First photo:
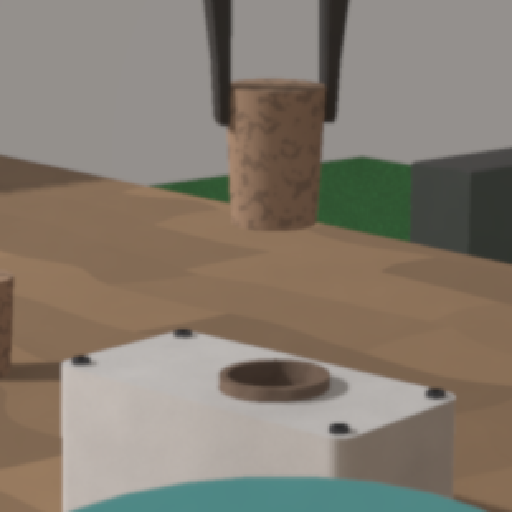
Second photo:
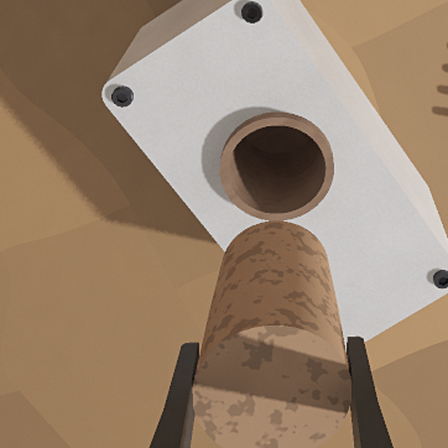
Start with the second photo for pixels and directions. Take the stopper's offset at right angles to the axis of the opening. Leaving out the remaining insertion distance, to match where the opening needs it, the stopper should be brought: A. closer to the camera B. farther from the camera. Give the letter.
A
